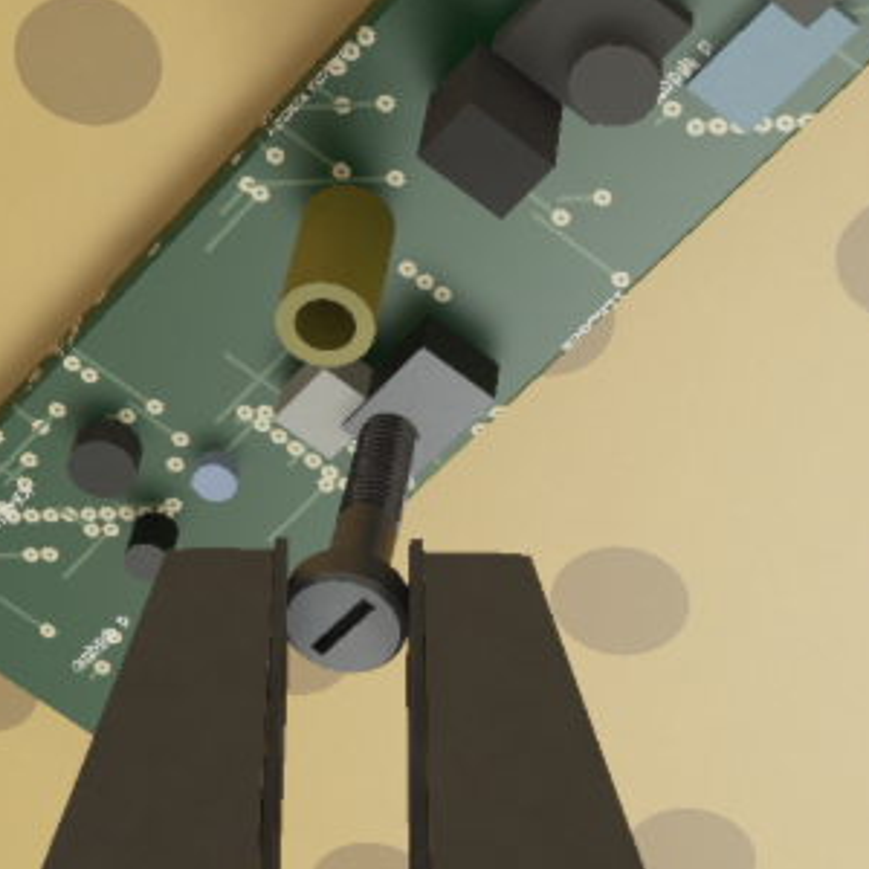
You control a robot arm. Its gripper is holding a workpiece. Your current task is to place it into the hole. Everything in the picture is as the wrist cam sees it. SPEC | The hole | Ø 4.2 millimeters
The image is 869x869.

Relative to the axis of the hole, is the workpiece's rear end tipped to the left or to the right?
left
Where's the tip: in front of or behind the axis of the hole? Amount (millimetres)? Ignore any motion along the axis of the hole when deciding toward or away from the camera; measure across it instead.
1.2 mm behind
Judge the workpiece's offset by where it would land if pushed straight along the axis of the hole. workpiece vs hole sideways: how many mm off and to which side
5.7 mm, right
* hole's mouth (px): (325,325)
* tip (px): (390,436)
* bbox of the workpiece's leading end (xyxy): [359, 410, 420, 461]
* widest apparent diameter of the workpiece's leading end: 62 px
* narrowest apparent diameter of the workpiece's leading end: 50 px
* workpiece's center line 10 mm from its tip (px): (366,530)
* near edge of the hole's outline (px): (330,299)
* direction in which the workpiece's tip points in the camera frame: [0.17, -0.51, 0.84]
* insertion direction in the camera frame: [0.14, -0.51, 0.85]
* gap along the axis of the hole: 9.0 mm
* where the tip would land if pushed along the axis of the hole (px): (405,357)
